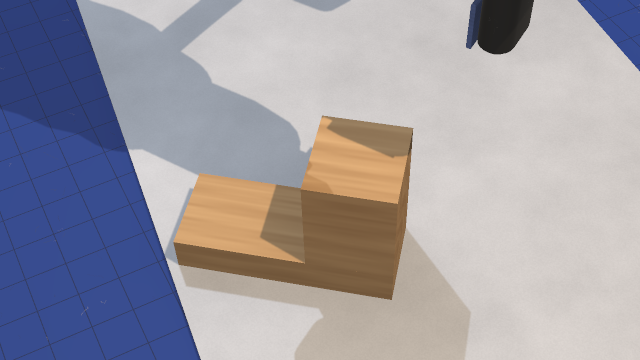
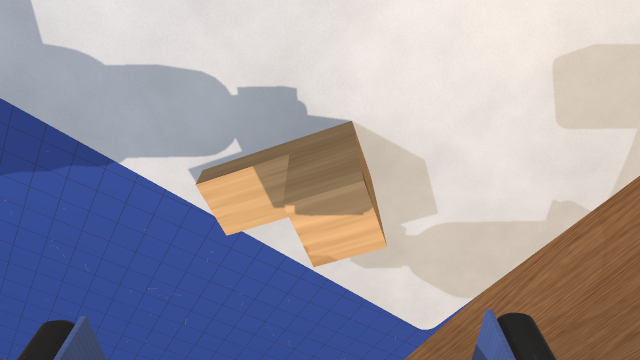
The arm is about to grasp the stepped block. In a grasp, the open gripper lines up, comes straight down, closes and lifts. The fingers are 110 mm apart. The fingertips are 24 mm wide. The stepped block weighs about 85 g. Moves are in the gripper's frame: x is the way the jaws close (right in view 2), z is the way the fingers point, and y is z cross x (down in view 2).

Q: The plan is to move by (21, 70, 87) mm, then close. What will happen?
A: The fingers miss it, and close on air.

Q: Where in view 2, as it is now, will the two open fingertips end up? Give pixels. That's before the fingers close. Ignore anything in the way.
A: (244, 288) and (438, 285)

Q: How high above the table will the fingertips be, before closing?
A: 51 mm

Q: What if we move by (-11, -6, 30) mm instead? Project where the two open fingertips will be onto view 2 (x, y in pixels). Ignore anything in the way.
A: (103, 258) and (419, 253)

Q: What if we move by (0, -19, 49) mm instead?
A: (145, 197) and (441, 192)
